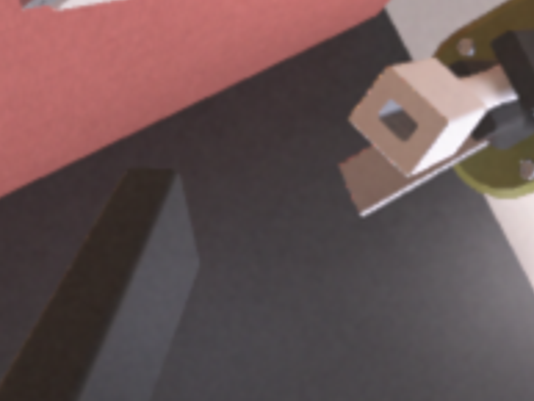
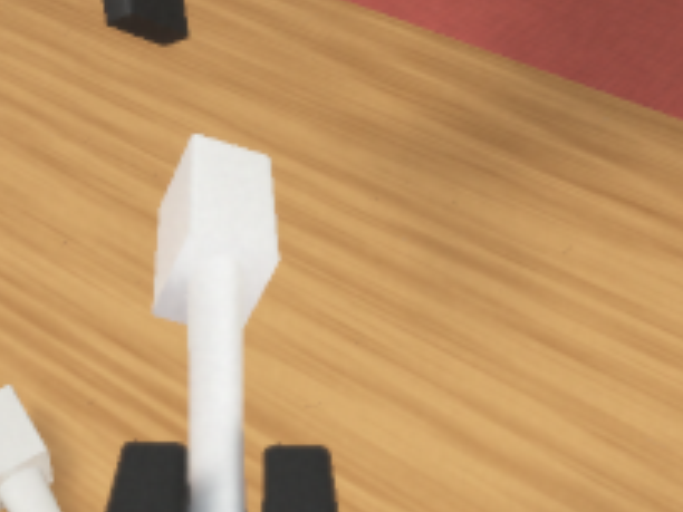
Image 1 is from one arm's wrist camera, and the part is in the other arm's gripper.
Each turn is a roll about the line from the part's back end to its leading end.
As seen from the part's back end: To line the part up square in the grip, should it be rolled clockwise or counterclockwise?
counterclockwise

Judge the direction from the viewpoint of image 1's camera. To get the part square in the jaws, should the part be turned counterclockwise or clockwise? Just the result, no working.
clockwise

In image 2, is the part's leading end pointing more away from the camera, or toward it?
away

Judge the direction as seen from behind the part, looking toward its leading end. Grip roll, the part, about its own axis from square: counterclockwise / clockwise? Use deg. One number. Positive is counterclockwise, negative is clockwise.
-22

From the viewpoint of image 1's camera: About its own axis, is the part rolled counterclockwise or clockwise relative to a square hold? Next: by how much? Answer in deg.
counterclockwise, 22°
